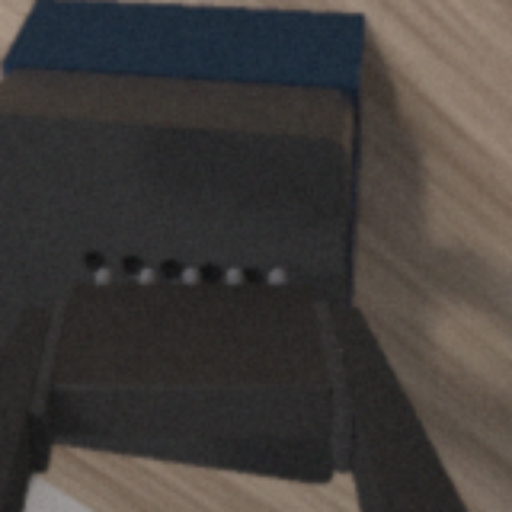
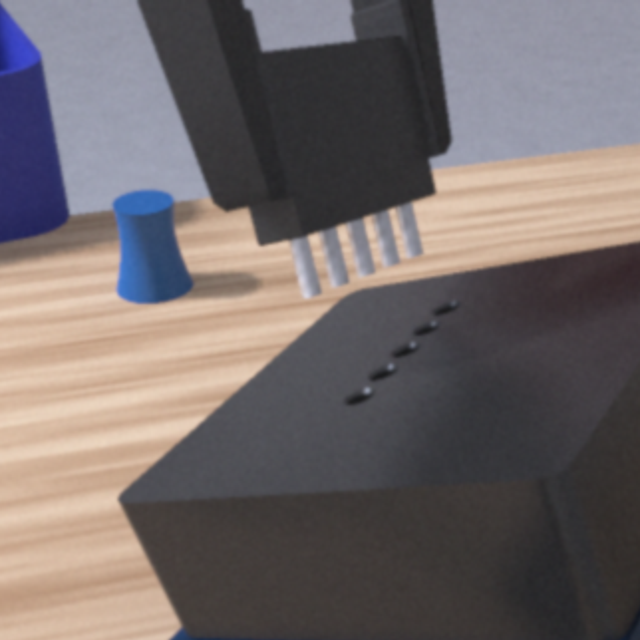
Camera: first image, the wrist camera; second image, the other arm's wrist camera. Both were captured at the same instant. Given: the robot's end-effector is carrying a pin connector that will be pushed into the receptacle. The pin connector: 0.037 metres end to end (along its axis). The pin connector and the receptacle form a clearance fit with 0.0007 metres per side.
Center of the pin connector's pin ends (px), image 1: (191, 276)
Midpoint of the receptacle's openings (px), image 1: (171, 271)
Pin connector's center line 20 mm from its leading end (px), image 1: (191, 342)
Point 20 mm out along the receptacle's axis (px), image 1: (145, 330)
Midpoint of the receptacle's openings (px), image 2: (405, 350)
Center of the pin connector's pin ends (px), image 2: (367, 274)
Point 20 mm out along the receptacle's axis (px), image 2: (363, 237)
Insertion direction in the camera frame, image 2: [0.34, 0.84, 0.41]
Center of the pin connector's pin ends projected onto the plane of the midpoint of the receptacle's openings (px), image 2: (390, 336)
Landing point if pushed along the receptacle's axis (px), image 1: (204, 244)
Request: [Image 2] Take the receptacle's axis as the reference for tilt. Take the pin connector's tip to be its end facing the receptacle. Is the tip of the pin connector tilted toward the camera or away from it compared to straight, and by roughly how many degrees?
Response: Toward the camera, 10°
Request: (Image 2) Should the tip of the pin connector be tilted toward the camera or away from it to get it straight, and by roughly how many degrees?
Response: Away from the camera, 10°
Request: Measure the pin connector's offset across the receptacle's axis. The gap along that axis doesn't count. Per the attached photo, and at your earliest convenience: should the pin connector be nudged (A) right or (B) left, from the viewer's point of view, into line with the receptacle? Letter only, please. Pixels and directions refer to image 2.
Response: A
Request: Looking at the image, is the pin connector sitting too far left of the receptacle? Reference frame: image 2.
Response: Yes
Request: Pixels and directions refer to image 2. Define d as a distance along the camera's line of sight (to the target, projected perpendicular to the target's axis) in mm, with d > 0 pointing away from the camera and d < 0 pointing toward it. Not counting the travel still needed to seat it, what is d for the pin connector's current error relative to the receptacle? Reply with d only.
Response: 9.5
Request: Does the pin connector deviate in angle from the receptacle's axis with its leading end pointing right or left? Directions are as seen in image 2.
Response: Left
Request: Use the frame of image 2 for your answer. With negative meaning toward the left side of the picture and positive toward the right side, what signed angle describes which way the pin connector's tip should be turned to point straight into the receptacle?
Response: +7°
